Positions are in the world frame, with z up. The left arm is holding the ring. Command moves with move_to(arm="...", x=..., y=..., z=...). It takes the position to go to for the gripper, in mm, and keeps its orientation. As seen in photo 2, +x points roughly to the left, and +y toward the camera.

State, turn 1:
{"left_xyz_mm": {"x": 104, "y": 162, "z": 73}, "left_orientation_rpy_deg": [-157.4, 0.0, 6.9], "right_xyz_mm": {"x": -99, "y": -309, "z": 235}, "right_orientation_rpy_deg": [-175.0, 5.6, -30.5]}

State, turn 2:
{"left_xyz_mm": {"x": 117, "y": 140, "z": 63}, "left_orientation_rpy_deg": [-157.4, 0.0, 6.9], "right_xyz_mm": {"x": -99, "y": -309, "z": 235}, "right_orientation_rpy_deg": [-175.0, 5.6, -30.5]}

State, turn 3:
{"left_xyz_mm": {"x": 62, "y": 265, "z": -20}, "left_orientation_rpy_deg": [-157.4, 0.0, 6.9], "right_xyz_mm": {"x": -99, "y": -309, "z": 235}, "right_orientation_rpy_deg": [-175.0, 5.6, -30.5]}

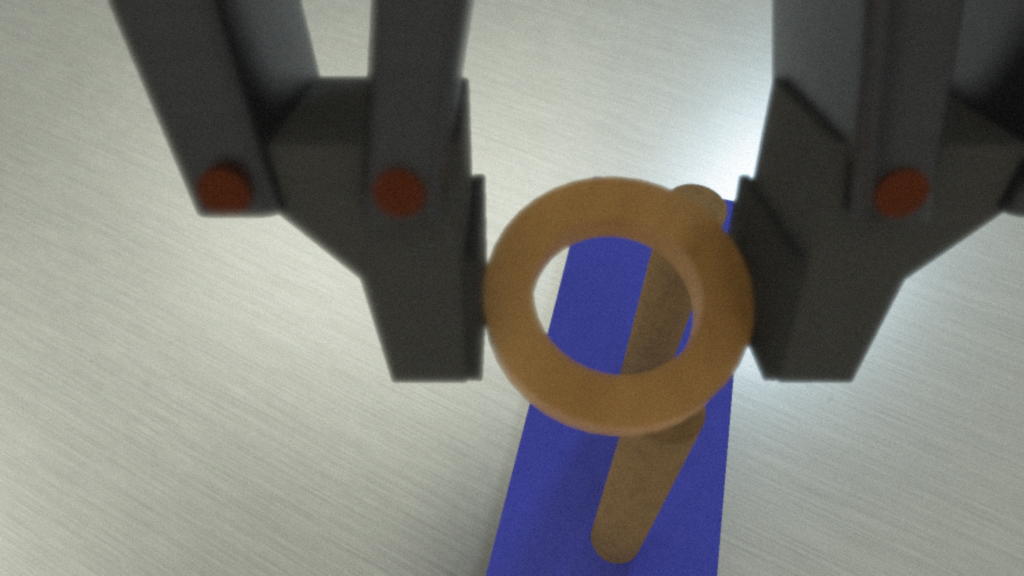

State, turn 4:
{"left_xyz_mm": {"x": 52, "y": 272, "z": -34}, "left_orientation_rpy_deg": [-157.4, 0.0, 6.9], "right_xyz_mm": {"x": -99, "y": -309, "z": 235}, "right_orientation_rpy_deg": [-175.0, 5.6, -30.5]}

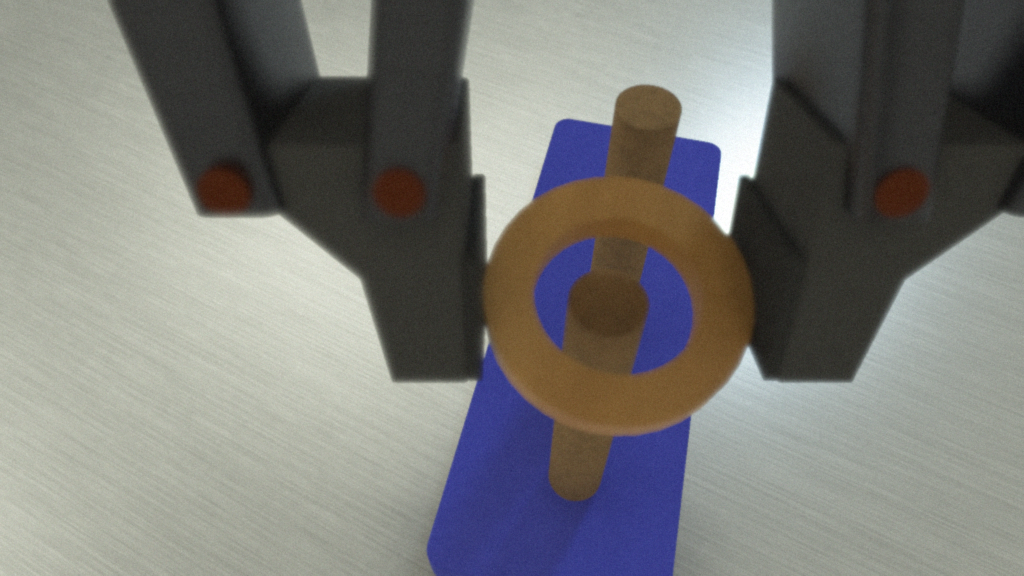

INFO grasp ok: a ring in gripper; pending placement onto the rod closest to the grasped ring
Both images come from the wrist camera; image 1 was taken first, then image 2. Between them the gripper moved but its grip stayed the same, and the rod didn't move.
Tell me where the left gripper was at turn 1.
{"x": 104, "y": 162, "z": 73}
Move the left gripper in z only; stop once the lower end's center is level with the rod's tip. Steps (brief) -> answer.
Now at {"x": 52, "y": 272, "z": -34}
Move by {"x": 0, "y": 0, "z": -3}
x: 52 + 0 = 52
y: 272 + 0 = 272
z: -34 - 3 = -37
=> move_to(arm="left", x=52, y=272, z=-37)
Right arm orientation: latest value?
[-175.0, 5.6, -30.5]
